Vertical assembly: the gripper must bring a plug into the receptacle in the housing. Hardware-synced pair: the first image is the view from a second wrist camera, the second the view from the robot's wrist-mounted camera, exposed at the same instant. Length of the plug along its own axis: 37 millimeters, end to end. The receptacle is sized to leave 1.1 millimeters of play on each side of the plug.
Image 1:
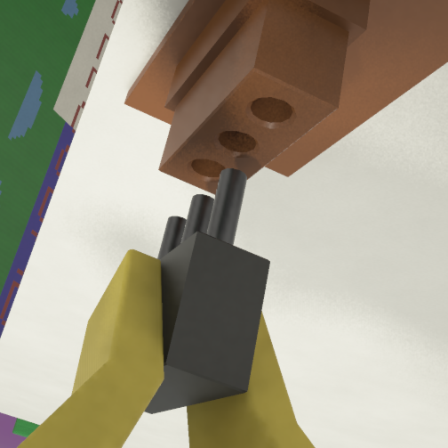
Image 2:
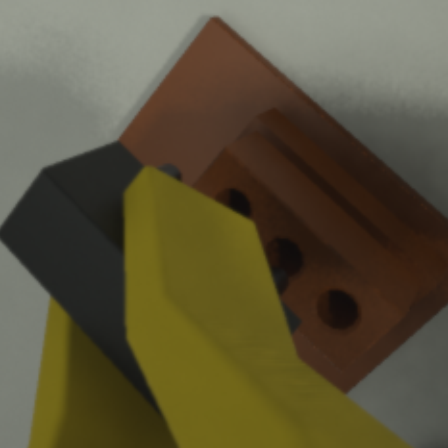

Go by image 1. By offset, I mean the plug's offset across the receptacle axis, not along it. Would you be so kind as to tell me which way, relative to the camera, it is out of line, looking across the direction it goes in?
Away from the camera
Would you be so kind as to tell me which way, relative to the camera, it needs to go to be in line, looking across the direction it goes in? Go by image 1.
Toward the camera
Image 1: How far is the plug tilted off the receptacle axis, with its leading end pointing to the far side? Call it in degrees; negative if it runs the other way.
0.0
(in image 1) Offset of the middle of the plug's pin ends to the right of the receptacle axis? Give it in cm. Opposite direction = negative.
-0.35
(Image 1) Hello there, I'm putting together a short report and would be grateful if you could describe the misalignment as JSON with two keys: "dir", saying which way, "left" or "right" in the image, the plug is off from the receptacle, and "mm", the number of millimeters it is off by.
{"dir": "left", "mm": 3.5}
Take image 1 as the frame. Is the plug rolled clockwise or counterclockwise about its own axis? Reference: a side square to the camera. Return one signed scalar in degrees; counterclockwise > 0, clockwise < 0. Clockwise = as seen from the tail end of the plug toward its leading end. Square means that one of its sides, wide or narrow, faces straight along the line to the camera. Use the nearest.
-19.6
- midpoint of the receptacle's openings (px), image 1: x=236, y=144
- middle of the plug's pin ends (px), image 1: x=204, y=200
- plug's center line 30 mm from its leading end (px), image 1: x=167, y=351
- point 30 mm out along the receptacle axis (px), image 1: x=202, y=296
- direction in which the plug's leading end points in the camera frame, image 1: [0.25, -0.85, 0.46]
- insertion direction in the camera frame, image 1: [0.25, -0.85, 0.46]
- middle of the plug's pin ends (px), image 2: x=220, y=227
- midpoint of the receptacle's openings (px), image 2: x=281, y=258
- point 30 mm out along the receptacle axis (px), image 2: x=216, y=323
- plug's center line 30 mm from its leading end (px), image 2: x=138, y=286
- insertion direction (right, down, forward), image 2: [0.48, -0.14, 0.86]
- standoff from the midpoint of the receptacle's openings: 0.75 cm
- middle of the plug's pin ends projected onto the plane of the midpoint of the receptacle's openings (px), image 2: x=236, y=216
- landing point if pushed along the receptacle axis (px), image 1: x=211, y=167
